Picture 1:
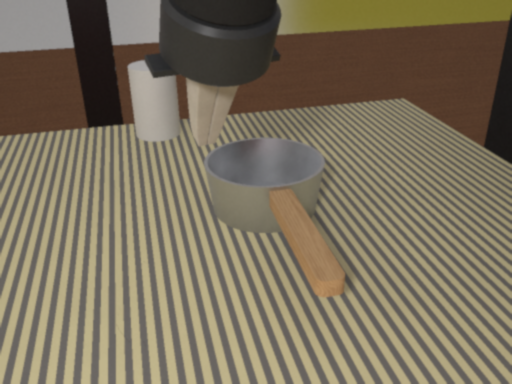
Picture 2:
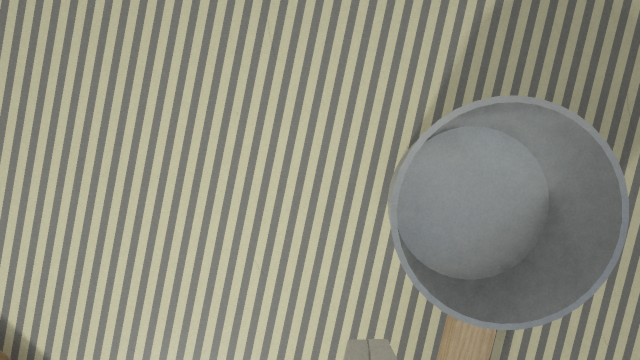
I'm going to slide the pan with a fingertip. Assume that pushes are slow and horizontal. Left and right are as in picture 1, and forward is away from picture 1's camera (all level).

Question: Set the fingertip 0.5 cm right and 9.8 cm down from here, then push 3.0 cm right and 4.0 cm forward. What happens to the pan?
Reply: It slides along with almost no turn.
